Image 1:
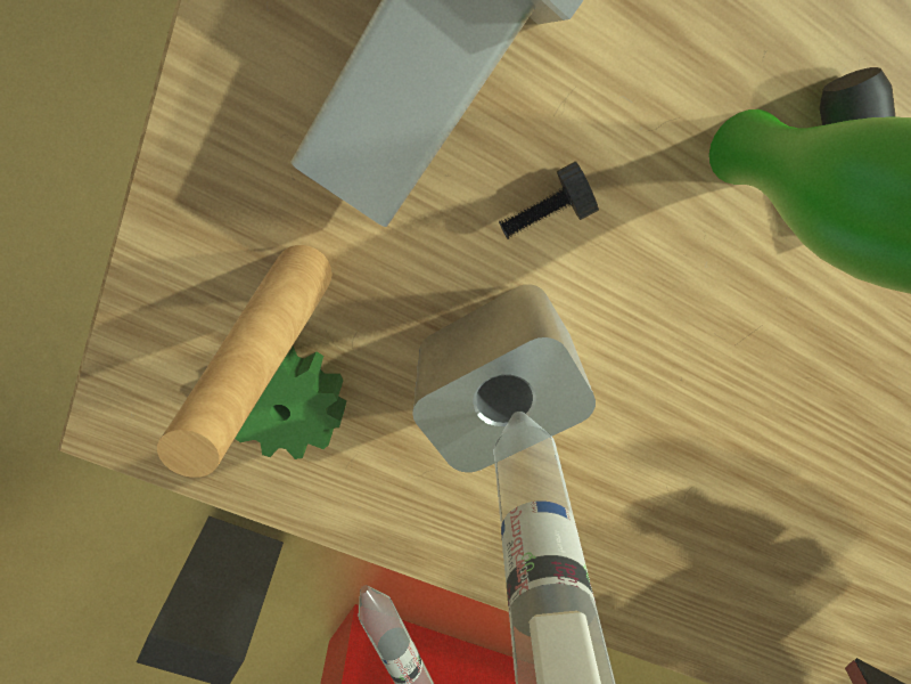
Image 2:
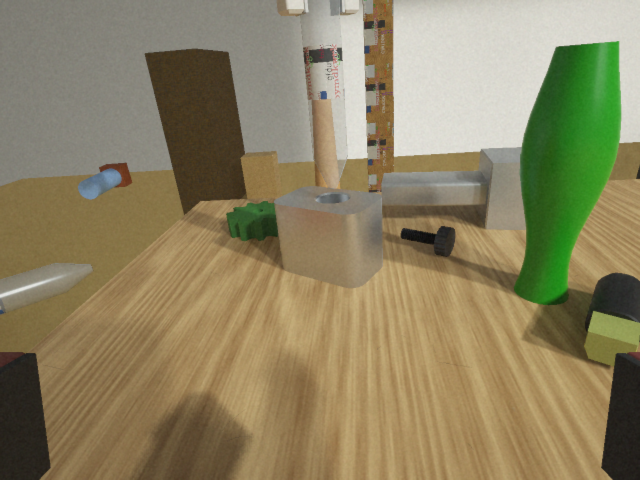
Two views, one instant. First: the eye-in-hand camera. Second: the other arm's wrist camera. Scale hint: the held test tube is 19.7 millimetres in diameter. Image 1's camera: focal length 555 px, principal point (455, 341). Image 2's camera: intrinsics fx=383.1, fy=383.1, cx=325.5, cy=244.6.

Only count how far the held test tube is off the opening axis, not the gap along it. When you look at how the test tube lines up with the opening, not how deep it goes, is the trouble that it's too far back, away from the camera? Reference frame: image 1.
Yes

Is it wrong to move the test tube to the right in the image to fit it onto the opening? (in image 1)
Yes

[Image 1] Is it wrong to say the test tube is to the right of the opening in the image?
No

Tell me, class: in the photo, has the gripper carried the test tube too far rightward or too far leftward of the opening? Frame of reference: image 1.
It has carried it too far rightward.
